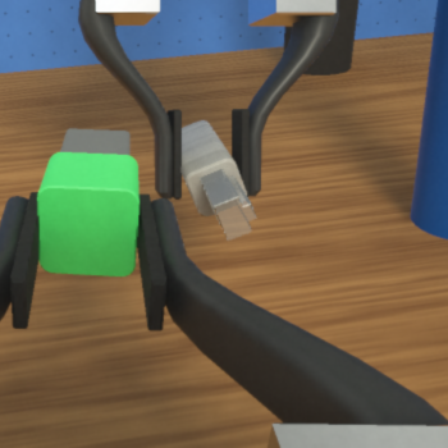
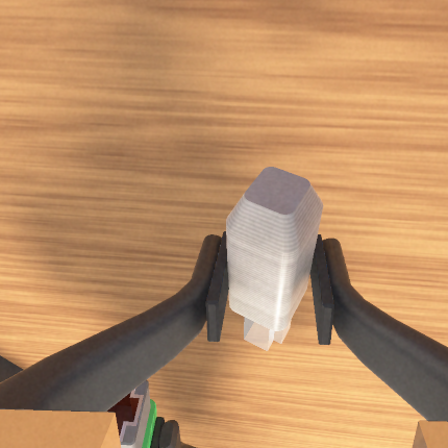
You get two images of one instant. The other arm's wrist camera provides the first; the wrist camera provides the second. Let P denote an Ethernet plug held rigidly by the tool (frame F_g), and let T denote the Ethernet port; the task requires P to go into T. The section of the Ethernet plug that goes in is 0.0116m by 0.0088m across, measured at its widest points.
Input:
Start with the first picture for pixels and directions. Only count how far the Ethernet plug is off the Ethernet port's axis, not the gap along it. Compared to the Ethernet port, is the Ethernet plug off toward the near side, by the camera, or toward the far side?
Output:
Toward the far side, 26 mm.
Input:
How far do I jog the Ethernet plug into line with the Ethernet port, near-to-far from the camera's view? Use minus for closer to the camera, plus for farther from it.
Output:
-26 mm
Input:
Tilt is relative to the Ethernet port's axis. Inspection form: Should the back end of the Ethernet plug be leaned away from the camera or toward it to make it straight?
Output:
The back end should be leaned 3° away from the camera.
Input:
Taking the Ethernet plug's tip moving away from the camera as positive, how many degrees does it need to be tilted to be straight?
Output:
-3°
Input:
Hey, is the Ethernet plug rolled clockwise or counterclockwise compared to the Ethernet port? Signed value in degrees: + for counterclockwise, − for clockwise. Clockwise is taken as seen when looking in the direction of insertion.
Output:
-25
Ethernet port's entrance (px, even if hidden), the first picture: (97, 159)
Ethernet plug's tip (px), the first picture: (233, 219)
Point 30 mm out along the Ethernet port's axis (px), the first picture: (103, 113)
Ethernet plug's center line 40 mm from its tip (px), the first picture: (196, 150)
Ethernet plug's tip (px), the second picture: (266, 326)
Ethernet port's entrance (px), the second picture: (111, 407)
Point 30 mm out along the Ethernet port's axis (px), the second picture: (96, 346)
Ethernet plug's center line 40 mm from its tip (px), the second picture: (275, 223)
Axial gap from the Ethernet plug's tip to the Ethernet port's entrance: 9 mm
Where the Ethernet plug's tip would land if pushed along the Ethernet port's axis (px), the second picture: (260, 344)
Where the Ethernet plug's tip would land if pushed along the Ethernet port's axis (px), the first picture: (240, 240)
